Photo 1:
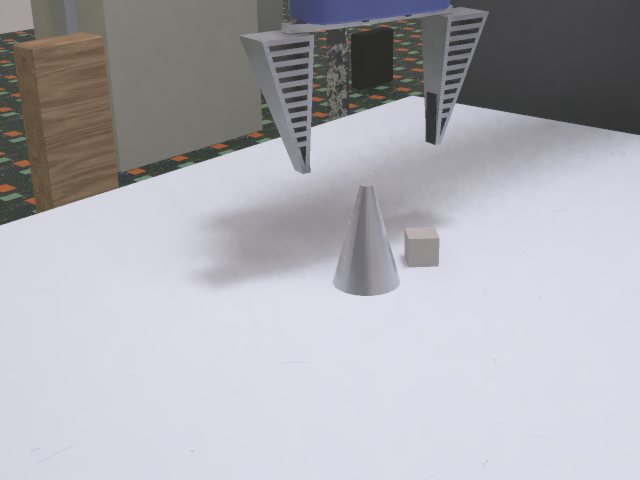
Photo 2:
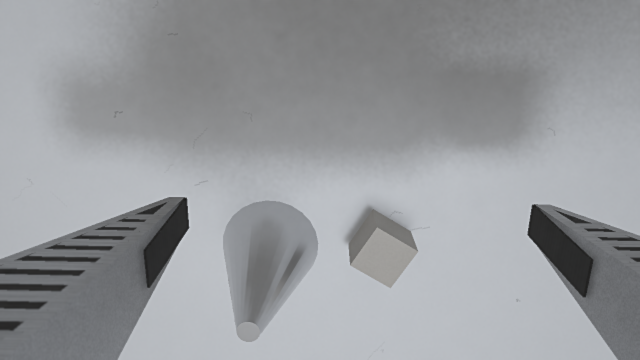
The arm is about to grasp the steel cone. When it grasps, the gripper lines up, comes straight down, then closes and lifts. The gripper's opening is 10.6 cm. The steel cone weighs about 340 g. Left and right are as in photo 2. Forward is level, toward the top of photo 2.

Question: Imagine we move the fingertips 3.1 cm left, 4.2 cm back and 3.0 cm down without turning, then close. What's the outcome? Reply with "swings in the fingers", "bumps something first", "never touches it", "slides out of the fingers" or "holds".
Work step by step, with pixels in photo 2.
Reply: Open fingertips: (138, 283) and (406, 289)
Their height above the table: 3.9 cm
Way in: clear.
The fingers overlap it by 2.8 cm from their tips.
Width at the pads: 2.2 cm
Once gripped, the pads press on it about 15° from head-on.
Weight: about 340 g
Center of mass: (265, 266), 0.1 cm horizontally from the middle of where it's gripped
The pads can hold that.
Answer: holds

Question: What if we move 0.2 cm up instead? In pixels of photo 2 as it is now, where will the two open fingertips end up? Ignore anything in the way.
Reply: (186, 215) and (531, 222)

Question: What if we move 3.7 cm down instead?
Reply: (214, 176) and (492, 181)
